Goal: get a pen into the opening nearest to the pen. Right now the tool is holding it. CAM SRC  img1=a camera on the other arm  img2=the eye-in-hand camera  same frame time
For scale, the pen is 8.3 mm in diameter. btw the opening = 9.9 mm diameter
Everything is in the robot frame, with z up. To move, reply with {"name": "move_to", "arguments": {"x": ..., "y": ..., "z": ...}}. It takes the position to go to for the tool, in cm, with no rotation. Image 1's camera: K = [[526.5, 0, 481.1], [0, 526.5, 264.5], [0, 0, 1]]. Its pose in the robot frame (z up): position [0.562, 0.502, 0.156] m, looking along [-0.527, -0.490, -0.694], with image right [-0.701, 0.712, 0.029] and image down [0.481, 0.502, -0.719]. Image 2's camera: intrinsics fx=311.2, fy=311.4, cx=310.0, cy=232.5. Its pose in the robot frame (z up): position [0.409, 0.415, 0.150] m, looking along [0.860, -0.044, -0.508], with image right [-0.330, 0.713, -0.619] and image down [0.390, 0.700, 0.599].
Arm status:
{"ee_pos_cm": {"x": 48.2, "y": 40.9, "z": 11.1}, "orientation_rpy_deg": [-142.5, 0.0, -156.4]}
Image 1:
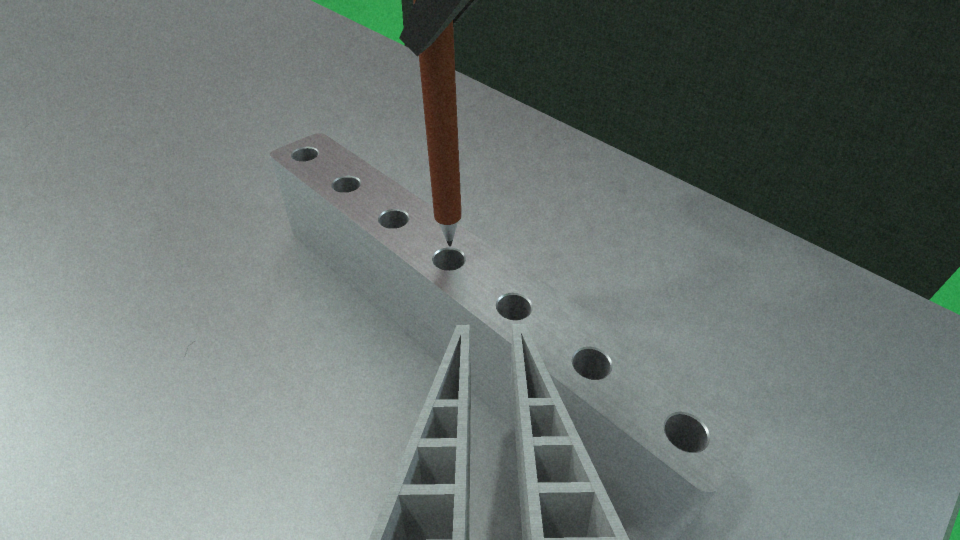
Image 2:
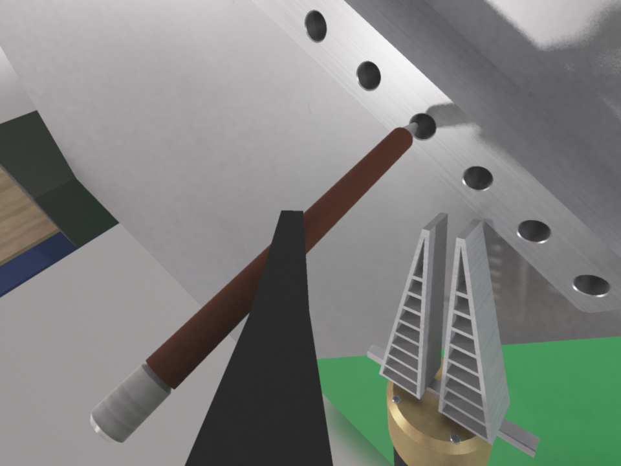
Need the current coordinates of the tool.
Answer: {"x": 48.2, "y": 40.9, "z": 11.1}
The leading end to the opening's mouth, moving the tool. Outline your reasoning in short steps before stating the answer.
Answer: Now at {"x": 48.2, "y": 40.9, "z": 11.1}
Move by {"x": 0.2, "y": 0.2, "z": -0.3}
x: 48.2 + 0.2 = 48.4
y: 40.9 + 0.2 = 41.1
z: 11.1 - 0.3 = 10.8
Answer: {"name": "move_to", "arguments": {"x": 48.4, "y": 41.1, "z": 10.8}}
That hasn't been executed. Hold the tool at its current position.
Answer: {"name": "move_to", "arguments": {"x": 48.2, "y": 40.9, "z": 11.1}}
